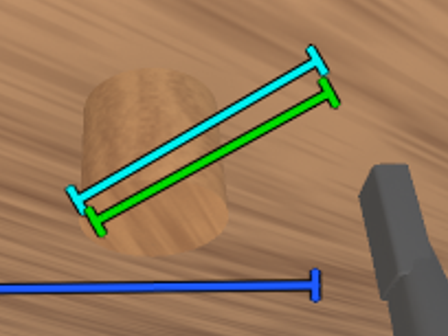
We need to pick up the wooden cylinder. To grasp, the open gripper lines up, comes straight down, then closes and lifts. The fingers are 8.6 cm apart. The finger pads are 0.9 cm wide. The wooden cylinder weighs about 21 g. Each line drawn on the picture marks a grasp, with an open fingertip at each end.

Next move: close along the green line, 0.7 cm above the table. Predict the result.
It slips out as the fingers close.
